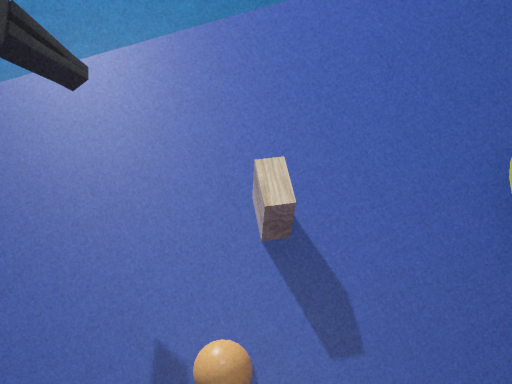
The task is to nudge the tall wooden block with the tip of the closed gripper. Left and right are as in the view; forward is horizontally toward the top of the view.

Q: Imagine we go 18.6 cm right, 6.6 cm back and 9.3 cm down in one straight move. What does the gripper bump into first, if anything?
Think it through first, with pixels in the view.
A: Path of the gripper's tip: [80, 79] to [283, 203]
Height above the table: 11.7 cm to 2.4 cm
After 17.6 cm, a finger hits the tall wooden block at [257, 183].
Answer: The tall wooden block
